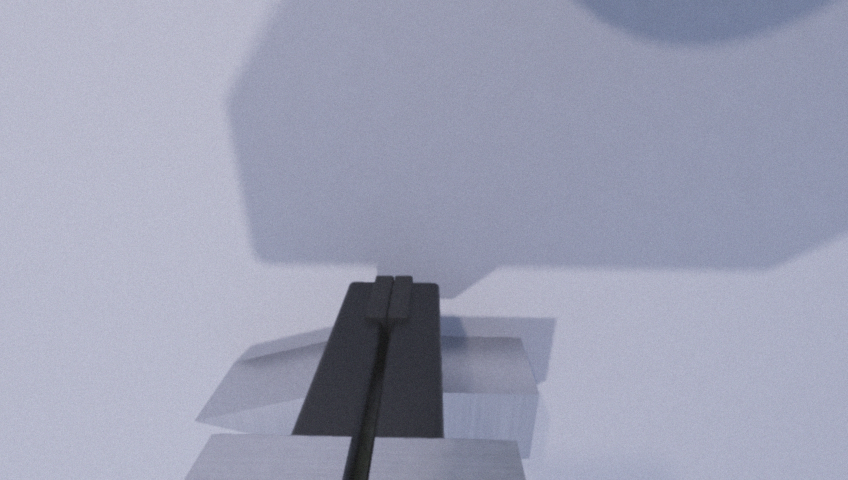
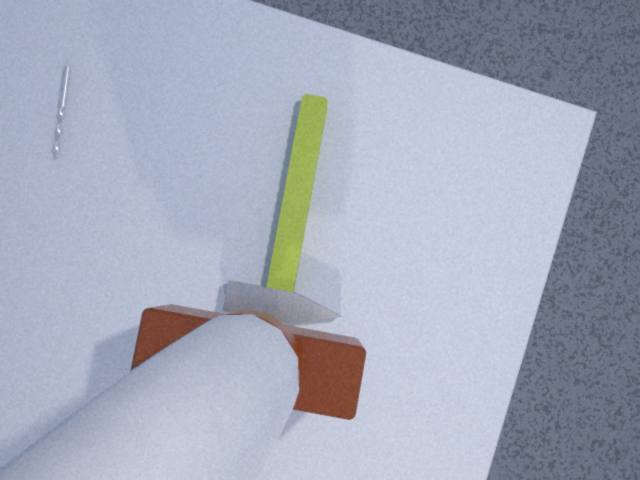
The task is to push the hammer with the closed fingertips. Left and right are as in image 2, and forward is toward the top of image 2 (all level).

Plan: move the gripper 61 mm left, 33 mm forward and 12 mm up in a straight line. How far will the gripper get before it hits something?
About 28 mm
